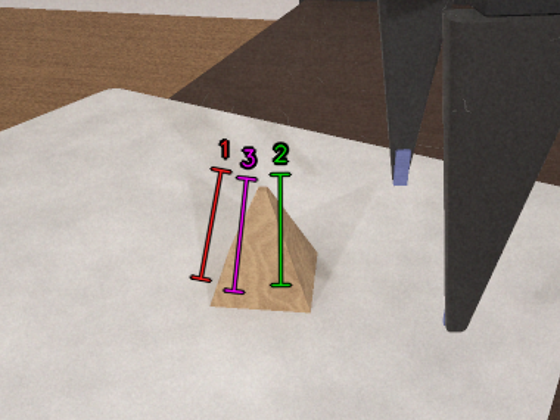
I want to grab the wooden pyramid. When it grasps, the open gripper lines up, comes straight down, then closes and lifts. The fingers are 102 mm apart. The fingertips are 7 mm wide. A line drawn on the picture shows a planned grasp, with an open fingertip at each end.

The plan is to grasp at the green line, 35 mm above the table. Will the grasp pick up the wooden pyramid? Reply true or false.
true
